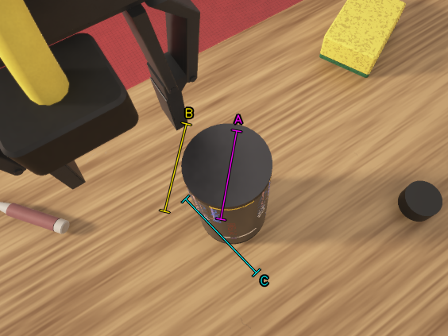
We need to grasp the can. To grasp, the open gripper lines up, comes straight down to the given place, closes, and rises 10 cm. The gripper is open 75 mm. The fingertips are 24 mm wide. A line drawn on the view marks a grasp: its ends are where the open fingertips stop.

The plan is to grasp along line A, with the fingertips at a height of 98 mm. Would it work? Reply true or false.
true
